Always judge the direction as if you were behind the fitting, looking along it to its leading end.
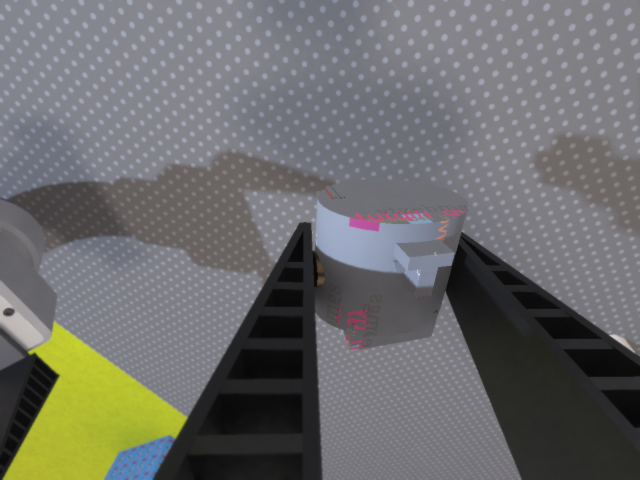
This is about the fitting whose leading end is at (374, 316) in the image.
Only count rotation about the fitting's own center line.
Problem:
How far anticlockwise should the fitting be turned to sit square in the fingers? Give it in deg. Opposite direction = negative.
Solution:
-13
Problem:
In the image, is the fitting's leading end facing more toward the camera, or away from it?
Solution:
Away
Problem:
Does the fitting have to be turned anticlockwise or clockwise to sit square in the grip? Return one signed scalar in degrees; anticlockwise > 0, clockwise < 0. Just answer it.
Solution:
-13
